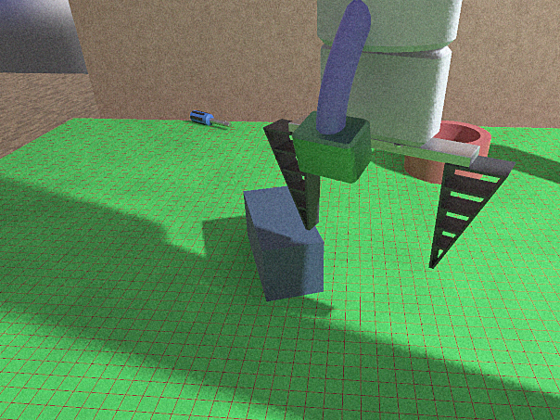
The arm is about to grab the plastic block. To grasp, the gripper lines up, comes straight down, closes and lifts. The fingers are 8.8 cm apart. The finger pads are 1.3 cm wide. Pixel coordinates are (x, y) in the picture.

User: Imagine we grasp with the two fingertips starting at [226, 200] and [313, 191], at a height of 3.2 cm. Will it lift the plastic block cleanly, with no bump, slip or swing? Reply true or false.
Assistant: false
